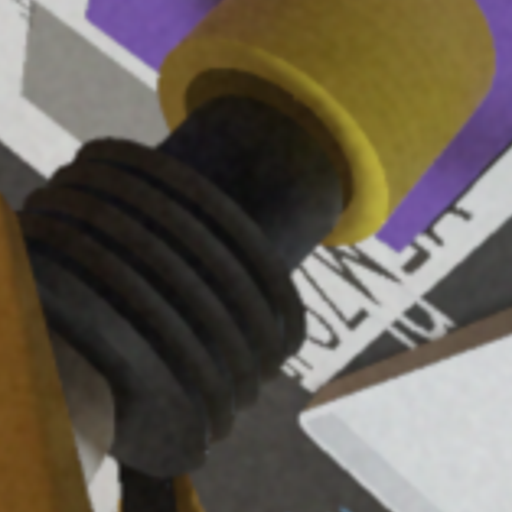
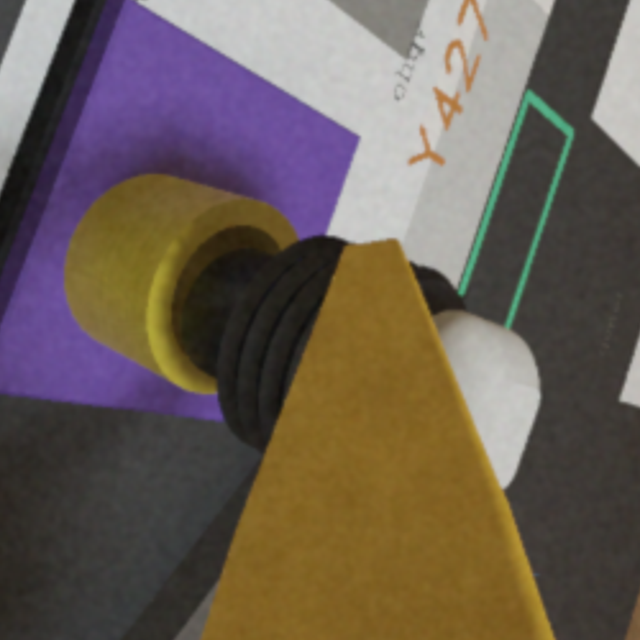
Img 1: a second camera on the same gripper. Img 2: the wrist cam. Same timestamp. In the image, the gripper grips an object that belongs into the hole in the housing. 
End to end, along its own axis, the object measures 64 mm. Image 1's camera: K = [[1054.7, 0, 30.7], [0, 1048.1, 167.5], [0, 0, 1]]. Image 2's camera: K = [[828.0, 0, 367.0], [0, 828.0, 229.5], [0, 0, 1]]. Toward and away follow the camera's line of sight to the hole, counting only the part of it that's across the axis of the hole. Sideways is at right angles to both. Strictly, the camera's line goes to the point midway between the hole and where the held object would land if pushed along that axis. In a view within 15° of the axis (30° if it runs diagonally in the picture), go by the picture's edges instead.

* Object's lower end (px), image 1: (267, 163)
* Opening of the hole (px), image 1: (264, 146)
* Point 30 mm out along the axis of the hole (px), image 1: (139, 283)
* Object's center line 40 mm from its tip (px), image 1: (87, 350)
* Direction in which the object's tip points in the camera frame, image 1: [0.68, -0.62, 0.40]
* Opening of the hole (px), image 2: (233, 297)
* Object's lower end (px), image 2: (232, 310)
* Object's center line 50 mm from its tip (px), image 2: (435, 403)
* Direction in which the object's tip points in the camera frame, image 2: [-0.75, -0.24, 0.62]
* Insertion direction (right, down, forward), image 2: [-0.74, -0.21, 0.64]
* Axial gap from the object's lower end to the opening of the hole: 3 mm
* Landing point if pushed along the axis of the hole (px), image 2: (221, 305)
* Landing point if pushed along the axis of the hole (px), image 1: (281, 148)
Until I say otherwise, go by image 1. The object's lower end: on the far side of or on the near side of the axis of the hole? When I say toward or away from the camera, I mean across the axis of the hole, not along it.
Near side
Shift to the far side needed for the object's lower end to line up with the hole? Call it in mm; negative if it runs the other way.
2
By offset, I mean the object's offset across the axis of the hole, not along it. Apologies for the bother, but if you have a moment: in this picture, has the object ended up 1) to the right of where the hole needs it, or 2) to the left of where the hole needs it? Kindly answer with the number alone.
1
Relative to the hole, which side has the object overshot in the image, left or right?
Right
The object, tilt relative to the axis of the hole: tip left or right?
Right
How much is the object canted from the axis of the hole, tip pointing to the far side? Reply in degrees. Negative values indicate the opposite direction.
1
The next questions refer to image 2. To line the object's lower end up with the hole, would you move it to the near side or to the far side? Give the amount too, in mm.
Far side, 2 mm
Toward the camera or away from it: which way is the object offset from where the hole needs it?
Toward
